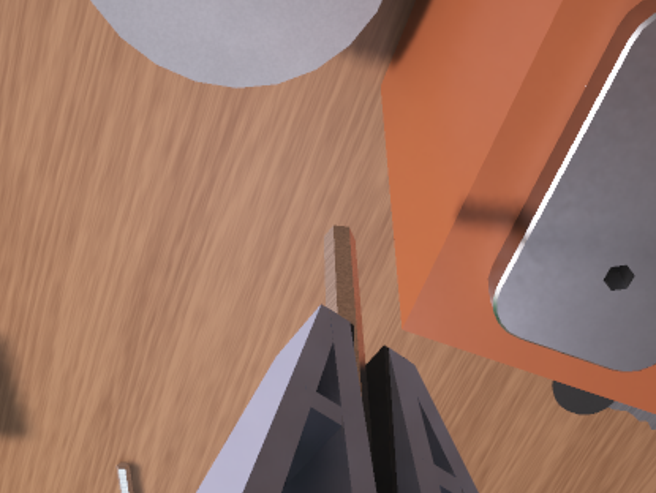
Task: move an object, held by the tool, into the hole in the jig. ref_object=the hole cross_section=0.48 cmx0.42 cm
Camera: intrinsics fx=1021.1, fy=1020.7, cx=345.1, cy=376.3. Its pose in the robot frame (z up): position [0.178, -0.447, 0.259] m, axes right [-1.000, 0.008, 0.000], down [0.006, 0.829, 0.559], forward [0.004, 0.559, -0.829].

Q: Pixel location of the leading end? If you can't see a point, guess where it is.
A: [339, 237]
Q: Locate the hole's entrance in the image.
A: [619, 277]
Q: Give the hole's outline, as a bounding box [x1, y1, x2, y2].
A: [604, 265, 634, 290]
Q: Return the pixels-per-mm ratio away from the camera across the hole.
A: 5.6
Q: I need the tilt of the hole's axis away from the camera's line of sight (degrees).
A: 32 degrees
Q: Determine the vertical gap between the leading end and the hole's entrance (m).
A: 0.006 m
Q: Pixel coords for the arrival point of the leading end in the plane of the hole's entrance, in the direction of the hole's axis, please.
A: [339, 220]
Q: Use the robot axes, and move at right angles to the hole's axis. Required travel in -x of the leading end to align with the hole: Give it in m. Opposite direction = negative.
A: 0.043
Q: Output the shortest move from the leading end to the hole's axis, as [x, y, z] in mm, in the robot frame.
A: [-42.8, 9.9, 0.0]
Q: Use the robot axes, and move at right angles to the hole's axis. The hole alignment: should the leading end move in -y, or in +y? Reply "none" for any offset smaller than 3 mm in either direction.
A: +y
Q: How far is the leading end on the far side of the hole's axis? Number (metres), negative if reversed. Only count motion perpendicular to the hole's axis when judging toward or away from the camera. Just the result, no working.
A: -0.021
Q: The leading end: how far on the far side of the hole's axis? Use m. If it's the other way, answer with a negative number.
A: -0.021
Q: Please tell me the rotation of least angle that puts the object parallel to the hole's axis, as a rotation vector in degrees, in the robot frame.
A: [1, 2, 0]
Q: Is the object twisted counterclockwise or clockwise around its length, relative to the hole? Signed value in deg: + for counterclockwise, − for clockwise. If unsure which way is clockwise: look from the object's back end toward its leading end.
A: -16
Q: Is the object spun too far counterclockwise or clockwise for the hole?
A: Clockwise
